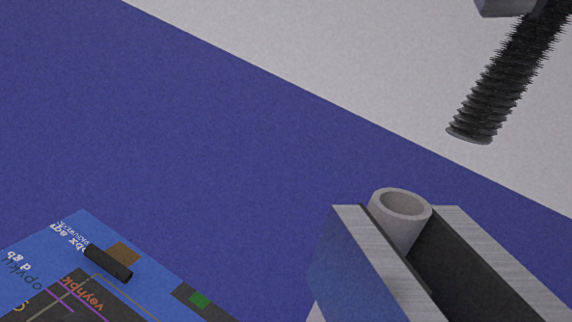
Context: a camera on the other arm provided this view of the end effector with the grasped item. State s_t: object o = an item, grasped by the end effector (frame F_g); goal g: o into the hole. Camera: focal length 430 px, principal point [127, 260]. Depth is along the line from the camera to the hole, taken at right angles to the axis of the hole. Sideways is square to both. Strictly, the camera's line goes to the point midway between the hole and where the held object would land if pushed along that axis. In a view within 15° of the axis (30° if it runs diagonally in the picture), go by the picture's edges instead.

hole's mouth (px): [401, 203]
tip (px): [466, 137]
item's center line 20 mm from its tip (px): [545, 17]
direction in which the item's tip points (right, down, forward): [-0.16, 0.79, 0.59]
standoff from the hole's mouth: 18 mm
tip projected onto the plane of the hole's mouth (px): [421, 213]
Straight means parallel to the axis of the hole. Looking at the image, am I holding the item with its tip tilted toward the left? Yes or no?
Yes
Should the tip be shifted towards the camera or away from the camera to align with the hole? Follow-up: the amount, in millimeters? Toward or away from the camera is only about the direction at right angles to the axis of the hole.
away, 1 mm
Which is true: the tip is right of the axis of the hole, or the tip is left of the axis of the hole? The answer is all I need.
right
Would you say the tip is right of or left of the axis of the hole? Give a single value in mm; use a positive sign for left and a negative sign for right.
-4
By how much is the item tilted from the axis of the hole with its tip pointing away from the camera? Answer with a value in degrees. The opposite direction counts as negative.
-11
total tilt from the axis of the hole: 11 degrees
